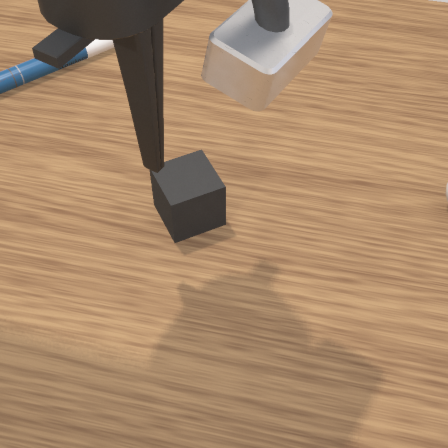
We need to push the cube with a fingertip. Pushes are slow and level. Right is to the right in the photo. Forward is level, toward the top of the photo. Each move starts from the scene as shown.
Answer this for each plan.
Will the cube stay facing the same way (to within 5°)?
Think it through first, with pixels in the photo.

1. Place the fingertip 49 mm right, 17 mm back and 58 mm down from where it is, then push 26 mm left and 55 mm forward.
Center of mass: (188, 196)
Path: (240, 254) to (200, 188)
Looking along the push, its line passes 8 mm right of the center of mass.
Pushing on the right turns it counterclockwise.
Answer: No.

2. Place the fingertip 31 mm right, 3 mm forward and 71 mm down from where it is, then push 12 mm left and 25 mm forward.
Center of mass: (188, 196)
Path: (211, 241) to (194, 212)
The line of the push goes through the center of mass.
That leaves almost no lever to turn it.
Answer: Yes.

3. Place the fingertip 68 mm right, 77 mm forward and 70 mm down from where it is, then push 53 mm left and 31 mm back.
Center of mass: (188, 196)
Path: (265, 158) to (189, 191)
Looking along the push, its line passes 8 mm right of the center of mass.
Pushing on the right turns it counterclockwise.
Answer: No.

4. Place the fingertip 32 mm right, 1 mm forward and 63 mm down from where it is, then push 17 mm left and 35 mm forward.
Center of mass: (188, 196)
Path: (213, 236) to (188, 195)
The line of the push goes through the center of mass.
That leaves almost no lever to turn it.
Answer: Yes.

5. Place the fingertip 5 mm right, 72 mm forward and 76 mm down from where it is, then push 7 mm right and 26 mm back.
Center of mass: (188, 196)
Path: (176, 170) to (185, 197)
The line of the push goes through the center of mass.
That leaves almost no lever to turn it.
Answer: Yes.
